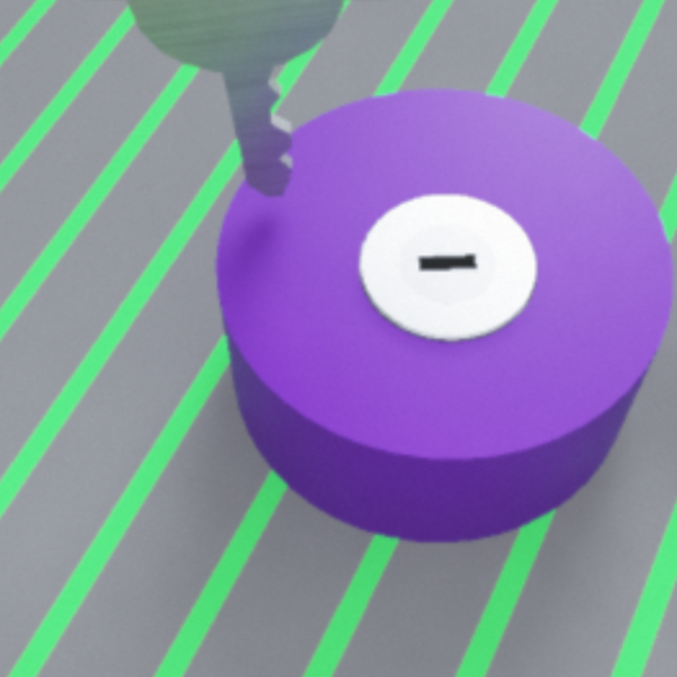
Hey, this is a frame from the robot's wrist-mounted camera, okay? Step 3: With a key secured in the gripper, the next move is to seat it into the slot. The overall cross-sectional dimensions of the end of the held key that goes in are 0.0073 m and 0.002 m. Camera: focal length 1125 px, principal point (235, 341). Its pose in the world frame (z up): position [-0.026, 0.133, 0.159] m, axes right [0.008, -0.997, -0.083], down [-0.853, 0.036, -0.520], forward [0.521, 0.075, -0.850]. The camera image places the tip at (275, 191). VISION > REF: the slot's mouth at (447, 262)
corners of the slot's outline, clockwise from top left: (417, 256), (476, 253), (478, 269), (418, 272)
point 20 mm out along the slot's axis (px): (460, 168)
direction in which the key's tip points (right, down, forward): [0.16, 0.55, 0.82]
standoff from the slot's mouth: 1.9 mm
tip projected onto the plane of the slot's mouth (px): (275, 199)
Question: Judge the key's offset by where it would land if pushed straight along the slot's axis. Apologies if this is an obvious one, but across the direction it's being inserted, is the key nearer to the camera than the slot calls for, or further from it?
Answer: further
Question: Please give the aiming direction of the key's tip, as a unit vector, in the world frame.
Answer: [-0.05, -0.07, -1.00]
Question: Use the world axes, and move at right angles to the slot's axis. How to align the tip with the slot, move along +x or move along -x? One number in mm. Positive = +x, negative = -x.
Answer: -12.5
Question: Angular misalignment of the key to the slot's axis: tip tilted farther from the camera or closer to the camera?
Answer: closer
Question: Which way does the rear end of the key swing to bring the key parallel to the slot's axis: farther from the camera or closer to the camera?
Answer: closer
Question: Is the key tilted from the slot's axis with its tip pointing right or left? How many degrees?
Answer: right, 4.4°
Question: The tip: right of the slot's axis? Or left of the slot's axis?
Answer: left
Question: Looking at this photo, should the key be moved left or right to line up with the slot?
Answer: It should be moved right.
